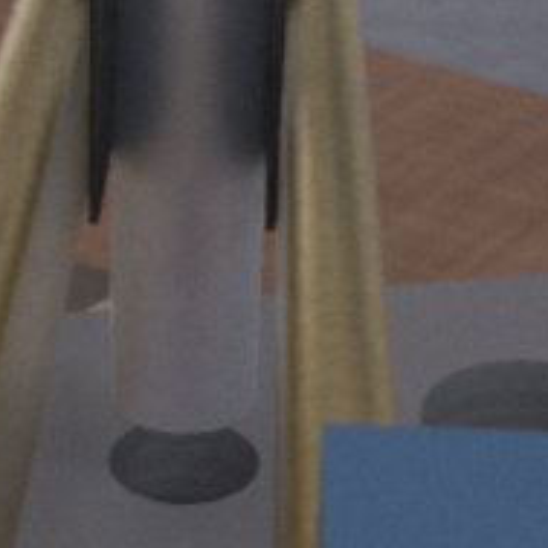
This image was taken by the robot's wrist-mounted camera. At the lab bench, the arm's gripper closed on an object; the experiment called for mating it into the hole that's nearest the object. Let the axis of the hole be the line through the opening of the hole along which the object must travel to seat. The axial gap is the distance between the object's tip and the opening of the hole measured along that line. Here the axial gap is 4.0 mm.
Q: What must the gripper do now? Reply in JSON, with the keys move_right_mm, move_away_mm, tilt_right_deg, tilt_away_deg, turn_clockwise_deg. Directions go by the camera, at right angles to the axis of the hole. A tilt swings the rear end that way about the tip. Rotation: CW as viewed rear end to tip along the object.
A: {"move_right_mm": 0.2, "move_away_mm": -0.1, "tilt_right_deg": 0, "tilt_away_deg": 0, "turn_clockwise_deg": 0}
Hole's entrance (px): (183, 460)
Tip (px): (182, 415)
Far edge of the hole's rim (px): (184, 418)
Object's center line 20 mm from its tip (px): (188, 181)
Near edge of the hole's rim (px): (182, 504)
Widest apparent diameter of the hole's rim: 151 px
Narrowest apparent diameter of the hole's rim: 85 px
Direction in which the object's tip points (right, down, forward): [-0.03, 0.95, 0.32]
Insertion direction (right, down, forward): [-0.03, 0.95, 0.32]
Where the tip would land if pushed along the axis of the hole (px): (181, 459)
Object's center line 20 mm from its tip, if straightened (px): (188, 182)
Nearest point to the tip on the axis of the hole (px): (185, 416)
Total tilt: 0°
